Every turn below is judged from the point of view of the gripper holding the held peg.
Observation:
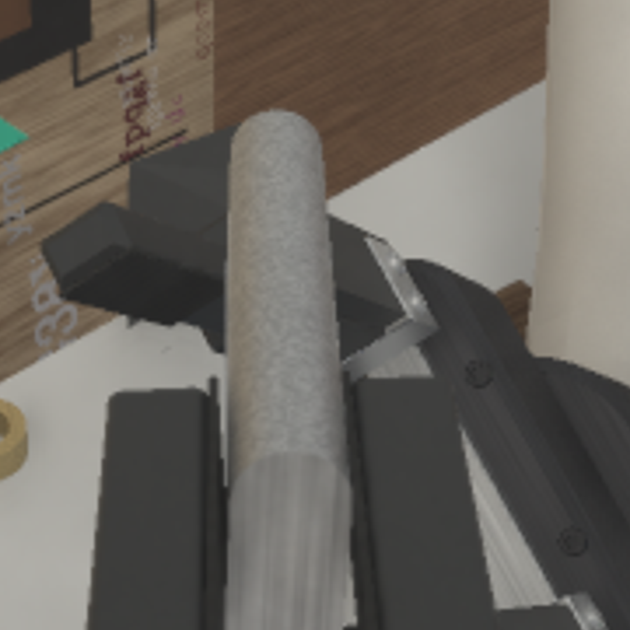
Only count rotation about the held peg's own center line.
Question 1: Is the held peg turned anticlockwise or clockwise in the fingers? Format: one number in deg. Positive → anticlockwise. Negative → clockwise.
-5
